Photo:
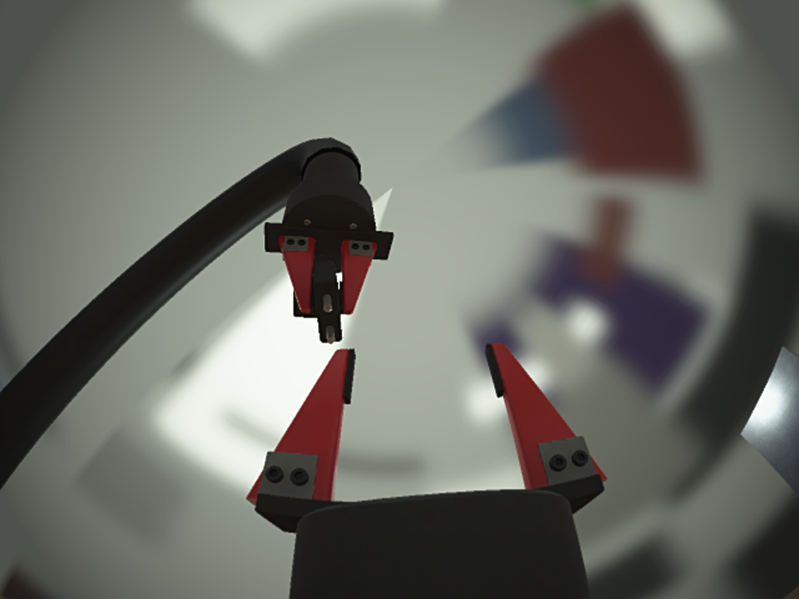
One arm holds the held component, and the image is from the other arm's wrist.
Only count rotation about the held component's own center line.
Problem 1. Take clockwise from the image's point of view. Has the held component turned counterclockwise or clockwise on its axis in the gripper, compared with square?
Counterclockwise

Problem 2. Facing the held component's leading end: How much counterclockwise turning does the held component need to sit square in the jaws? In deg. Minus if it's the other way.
-8

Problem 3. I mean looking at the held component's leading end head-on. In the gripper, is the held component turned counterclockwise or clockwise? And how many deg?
Counterclockwise, 8 deg

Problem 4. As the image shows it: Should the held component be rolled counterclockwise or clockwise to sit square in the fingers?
Clockwise
